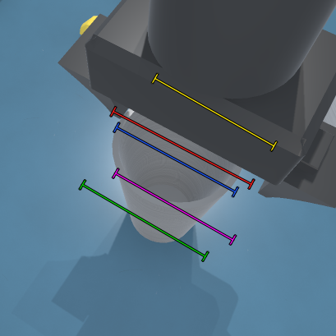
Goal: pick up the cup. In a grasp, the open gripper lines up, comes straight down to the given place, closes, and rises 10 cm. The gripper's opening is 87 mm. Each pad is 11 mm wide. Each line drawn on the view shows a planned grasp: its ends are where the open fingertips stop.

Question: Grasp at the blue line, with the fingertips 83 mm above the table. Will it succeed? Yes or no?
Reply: Yes
